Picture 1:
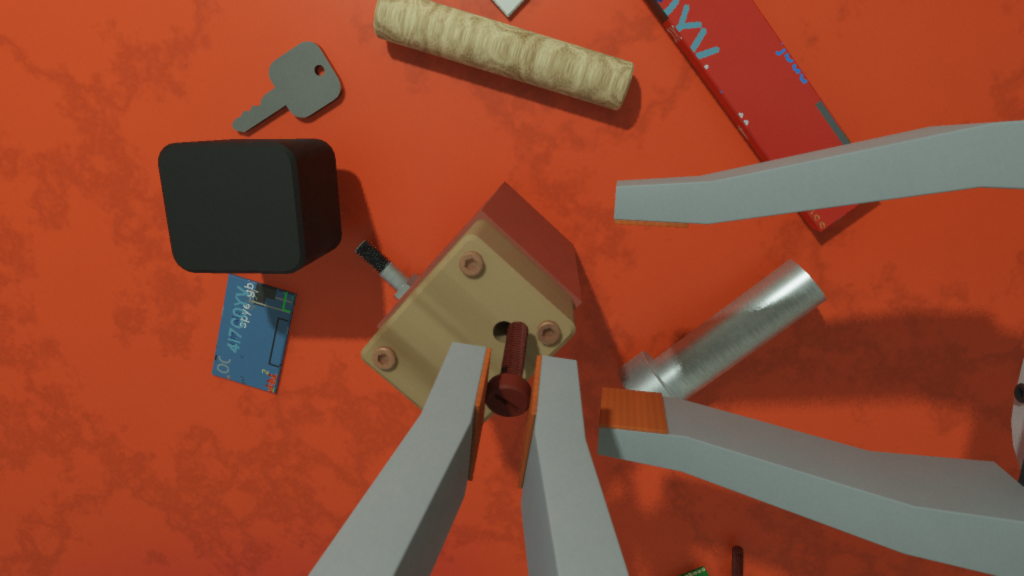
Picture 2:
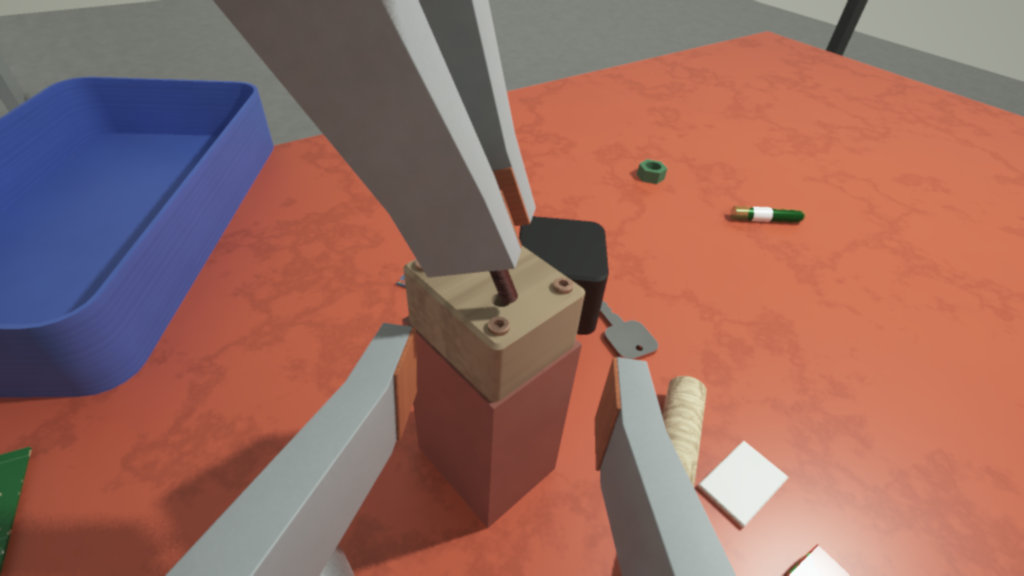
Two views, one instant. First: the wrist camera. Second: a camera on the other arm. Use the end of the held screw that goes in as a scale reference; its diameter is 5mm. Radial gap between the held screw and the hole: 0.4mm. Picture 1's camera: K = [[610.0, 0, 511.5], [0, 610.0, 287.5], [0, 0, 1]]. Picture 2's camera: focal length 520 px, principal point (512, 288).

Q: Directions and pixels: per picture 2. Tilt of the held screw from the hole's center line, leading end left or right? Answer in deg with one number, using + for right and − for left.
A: 20
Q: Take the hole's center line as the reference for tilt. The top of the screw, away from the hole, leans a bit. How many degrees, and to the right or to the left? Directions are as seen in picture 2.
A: 20° to the left
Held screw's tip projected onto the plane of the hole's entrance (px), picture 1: (519, 322)
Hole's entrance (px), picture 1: (504, 332)
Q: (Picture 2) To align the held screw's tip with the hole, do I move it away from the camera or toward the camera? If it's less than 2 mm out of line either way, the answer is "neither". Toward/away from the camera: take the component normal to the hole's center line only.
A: Away
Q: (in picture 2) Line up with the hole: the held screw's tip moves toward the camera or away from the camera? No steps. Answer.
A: Away
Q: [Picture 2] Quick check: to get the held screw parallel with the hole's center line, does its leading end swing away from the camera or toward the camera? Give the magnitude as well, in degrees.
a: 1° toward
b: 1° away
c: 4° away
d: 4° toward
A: c
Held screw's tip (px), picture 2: (509, 298)
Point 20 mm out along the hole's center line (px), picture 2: (504, 244)
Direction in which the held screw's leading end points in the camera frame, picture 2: [0.30, 0.75, 0.59]
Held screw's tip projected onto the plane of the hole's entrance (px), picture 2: (509, 310)
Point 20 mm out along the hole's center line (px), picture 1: (496, 363)
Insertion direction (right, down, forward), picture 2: [-0.05, 0.73, 0.68]
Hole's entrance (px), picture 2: (501, 300)
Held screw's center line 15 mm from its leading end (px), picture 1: (511, 372)
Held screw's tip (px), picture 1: (518, 328)
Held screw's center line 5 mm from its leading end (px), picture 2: (504, 284)
